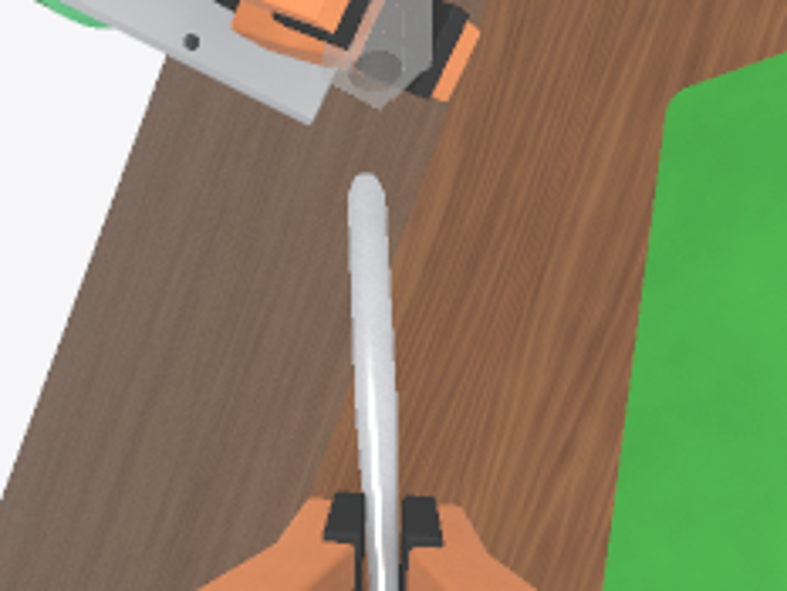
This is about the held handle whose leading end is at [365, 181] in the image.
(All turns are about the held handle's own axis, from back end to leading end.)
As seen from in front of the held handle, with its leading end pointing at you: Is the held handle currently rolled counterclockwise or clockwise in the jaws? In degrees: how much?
0°
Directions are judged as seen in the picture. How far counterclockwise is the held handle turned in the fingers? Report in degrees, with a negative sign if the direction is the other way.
0
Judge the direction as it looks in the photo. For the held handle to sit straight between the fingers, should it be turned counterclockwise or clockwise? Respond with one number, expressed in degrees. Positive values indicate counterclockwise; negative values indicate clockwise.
0
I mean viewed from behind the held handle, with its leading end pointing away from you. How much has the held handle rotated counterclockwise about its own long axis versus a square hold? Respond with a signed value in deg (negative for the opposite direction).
0
